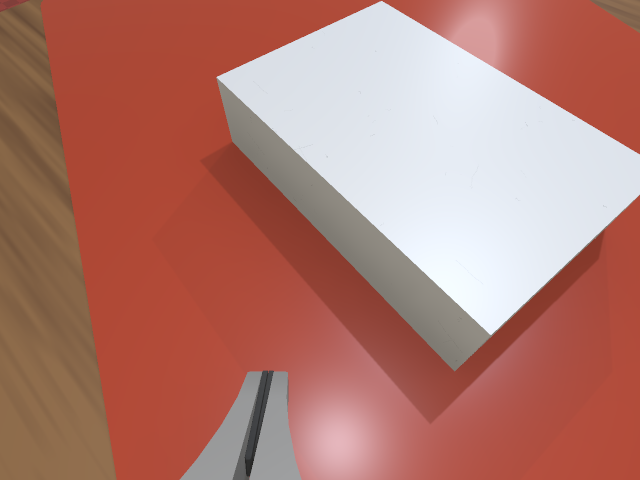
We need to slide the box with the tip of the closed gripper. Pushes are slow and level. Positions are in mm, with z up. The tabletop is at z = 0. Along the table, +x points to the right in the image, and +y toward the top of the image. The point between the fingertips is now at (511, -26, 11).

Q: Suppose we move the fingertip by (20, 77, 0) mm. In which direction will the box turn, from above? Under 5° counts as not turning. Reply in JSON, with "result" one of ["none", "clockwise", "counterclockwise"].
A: {"result": "clockwise"}

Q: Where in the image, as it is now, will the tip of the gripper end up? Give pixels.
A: (332, 174)

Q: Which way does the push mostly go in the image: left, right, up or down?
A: up

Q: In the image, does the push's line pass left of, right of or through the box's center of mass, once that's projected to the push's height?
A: Left of it
